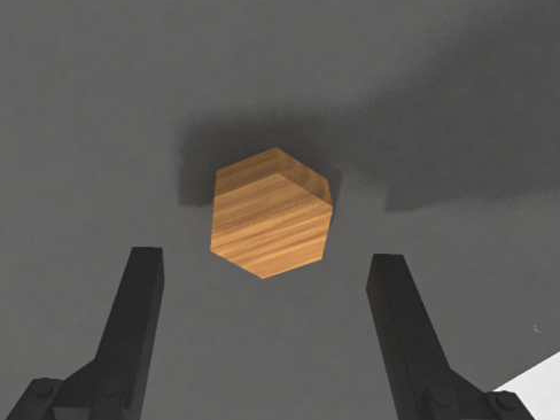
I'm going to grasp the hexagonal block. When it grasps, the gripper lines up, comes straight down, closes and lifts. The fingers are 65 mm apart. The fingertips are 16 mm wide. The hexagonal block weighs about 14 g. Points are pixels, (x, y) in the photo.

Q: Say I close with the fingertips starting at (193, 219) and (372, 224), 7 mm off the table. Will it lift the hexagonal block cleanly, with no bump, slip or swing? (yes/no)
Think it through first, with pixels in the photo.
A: Way in: clear.
The fingers overlap it by 10 mm from their tips.
Width at the pads: 39 mm
Once gripped, the pads press on it head-on.
Weight: about 14 g
Center of mass: (269, 214), 5 mm horizontally from the middle of where it's gripped
The pads can hold that.
Answer: yes
